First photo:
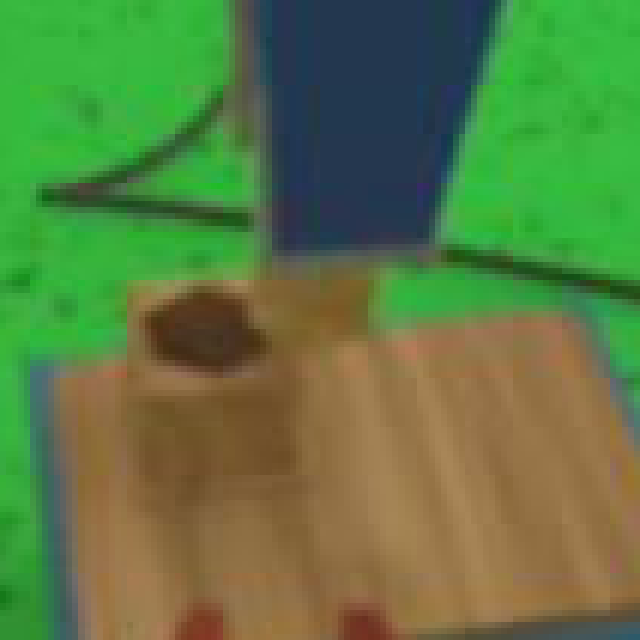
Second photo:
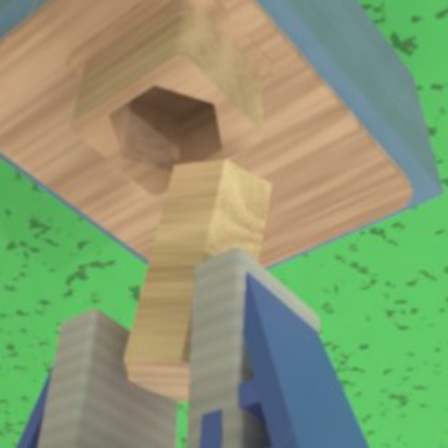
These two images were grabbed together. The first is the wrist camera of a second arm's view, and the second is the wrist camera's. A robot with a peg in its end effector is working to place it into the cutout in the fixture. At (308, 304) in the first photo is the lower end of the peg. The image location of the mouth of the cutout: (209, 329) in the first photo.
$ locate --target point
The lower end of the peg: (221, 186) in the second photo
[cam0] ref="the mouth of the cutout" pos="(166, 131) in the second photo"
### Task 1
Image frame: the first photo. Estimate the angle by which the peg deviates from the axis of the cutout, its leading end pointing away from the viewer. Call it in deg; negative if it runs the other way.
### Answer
14
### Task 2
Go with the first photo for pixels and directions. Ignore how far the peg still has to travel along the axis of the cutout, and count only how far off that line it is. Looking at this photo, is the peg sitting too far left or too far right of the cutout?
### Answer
It's sitting too far right.
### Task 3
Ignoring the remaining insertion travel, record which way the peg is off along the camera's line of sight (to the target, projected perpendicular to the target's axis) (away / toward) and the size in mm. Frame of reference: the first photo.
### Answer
Away, 2.5 mm
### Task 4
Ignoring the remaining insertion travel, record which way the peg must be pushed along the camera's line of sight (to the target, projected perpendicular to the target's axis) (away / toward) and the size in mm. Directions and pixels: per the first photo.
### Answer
Toward, 2.5 mm
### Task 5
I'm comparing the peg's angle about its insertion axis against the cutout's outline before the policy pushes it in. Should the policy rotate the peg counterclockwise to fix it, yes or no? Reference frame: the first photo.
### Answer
Yes.
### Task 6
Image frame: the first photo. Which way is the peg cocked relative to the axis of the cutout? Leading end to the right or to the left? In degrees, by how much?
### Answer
5 deg left
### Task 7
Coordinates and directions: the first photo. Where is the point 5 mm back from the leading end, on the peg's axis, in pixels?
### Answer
(313, 277)
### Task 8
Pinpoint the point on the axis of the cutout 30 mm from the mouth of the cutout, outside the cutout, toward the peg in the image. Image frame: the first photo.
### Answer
(204, 114)
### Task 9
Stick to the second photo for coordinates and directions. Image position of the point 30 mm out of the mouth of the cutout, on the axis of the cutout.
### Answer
(150, 311)
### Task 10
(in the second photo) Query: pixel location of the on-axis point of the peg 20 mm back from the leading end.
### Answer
(194, 309)
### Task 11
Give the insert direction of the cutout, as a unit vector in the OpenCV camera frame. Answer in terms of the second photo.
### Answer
[0.05, -0.74, 0.67]
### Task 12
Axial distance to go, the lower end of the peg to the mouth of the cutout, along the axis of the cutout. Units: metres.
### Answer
0.0019 m
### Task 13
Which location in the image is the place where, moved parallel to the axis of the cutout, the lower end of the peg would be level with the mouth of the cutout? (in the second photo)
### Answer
(221, 177)
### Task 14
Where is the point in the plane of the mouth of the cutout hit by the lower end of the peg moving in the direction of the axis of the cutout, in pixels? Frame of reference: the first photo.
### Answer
(308, 316)
